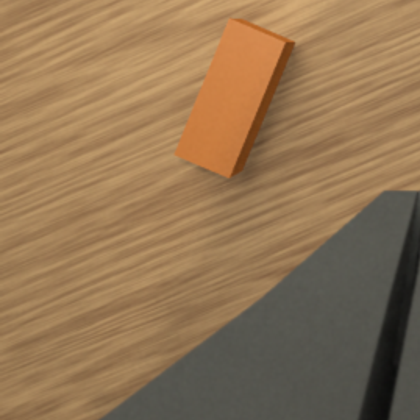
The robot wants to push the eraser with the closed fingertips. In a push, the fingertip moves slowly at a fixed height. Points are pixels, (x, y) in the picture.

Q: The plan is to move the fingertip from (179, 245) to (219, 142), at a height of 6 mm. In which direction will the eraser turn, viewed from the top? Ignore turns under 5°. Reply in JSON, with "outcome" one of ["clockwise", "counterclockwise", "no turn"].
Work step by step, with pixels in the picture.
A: In the picture, it goes mostly up.
The center of mass is at (235, 97).
The push's line passes through the center of mass.
Pushing up, through the center of mass, slides it with almost no turn.
Answer: {"outcome": "no turn"}
